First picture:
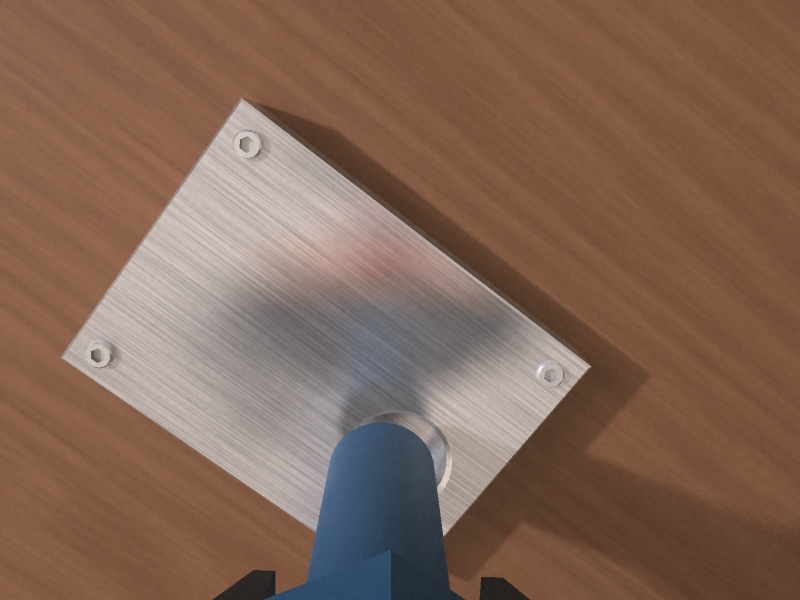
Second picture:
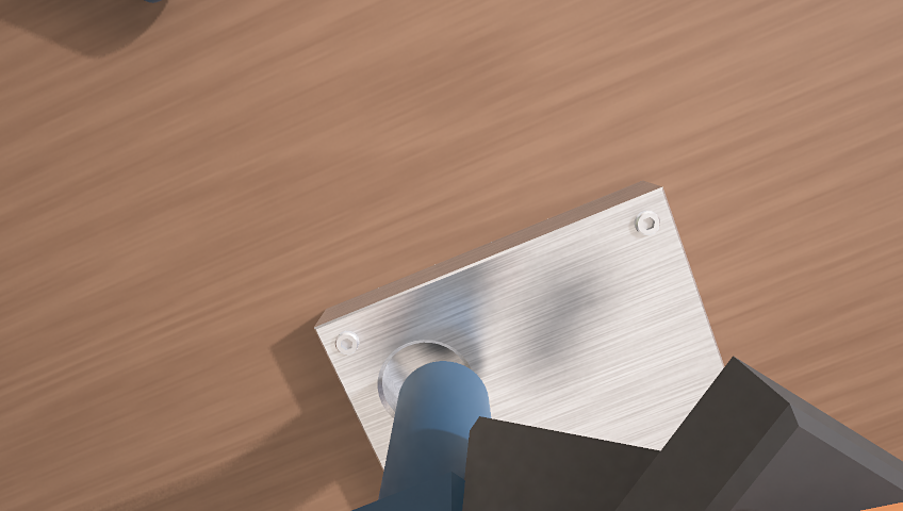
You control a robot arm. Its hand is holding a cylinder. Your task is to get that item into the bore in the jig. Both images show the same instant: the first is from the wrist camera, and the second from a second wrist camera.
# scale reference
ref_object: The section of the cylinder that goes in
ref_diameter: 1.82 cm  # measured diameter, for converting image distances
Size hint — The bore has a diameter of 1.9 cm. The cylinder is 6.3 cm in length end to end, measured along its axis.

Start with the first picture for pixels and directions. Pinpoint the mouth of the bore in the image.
[396, 462]
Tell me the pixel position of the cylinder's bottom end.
[381, 467]
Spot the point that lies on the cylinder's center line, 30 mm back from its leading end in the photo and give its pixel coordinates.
[378, 565]
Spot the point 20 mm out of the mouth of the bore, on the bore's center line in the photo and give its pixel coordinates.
[396, 517]
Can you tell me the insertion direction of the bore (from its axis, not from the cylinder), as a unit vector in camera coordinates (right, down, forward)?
[0.00, -0.21, 0.98]
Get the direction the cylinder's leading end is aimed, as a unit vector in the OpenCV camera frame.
[0.00, -0.21, 0.98]
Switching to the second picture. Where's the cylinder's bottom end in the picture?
[443, 399]
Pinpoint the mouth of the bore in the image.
[425, 385]
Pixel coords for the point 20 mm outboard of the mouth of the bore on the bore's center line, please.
[421, 431]
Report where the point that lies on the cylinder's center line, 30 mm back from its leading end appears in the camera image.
[440, 484]
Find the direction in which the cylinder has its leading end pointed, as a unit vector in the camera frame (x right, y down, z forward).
[0.00, -0.21, 0.98]
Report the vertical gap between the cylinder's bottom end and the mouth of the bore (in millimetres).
8.2 mm
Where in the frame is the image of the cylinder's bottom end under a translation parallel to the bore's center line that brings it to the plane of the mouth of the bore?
[444, 382]
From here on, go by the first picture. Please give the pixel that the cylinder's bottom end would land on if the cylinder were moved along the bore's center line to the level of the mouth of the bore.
[382, 447]
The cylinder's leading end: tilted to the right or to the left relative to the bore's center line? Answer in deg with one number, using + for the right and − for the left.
0
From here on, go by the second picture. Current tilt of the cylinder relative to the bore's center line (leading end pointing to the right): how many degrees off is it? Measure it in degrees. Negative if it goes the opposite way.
0
